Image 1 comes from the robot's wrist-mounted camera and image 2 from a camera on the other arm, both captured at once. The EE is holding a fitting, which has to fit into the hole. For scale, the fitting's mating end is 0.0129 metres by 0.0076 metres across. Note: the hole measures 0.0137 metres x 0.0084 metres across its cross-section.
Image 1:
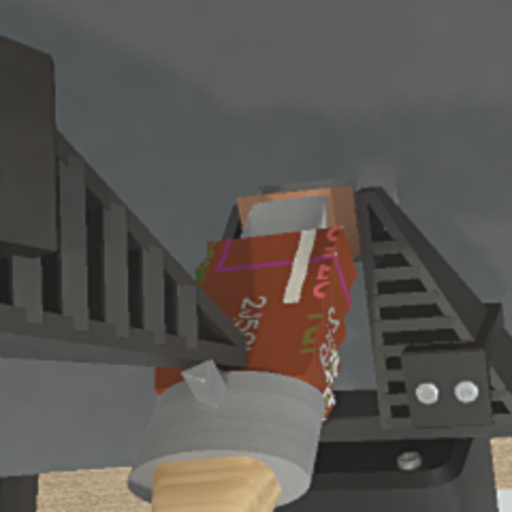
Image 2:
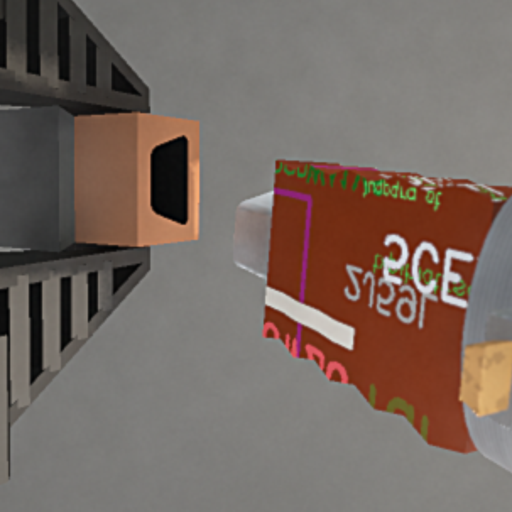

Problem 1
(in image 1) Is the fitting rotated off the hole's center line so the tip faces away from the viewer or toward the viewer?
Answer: Away

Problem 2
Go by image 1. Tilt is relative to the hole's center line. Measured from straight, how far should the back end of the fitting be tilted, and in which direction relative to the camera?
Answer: 3°, away from the camera

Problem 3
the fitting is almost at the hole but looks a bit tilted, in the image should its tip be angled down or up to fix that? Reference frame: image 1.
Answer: its tip should be angled down.

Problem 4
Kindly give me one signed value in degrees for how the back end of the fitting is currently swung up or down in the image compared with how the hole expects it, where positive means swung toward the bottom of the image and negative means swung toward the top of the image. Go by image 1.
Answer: +29°

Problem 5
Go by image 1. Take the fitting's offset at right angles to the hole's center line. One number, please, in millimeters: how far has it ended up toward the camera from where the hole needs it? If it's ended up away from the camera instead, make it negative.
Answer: +8 mm

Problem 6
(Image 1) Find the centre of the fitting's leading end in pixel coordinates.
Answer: (295, 218)

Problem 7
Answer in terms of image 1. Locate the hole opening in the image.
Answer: (289, 230)

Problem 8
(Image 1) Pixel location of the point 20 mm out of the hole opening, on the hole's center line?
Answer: (241, 241)

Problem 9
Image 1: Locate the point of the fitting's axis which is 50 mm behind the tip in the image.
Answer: (231, 438)

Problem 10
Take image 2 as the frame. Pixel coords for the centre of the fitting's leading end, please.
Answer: (257, 233)

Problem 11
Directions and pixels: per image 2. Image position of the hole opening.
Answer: (170, 180)

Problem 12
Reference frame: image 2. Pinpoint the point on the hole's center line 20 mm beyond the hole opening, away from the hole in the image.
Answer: (286, 181)

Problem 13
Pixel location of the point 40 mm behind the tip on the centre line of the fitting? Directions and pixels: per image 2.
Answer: (474, 310)

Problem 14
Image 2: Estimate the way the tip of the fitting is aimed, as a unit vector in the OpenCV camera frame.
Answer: [-0.54, -0.13, 0.83]

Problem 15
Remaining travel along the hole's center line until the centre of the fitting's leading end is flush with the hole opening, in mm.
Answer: 14 mm

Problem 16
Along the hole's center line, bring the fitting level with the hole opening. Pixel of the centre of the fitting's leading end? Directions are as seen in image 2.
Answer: (181, 228)

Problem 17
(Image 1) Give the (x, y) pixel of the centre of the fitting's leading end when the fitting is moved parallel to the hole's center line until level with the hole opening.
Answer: (323, 212)
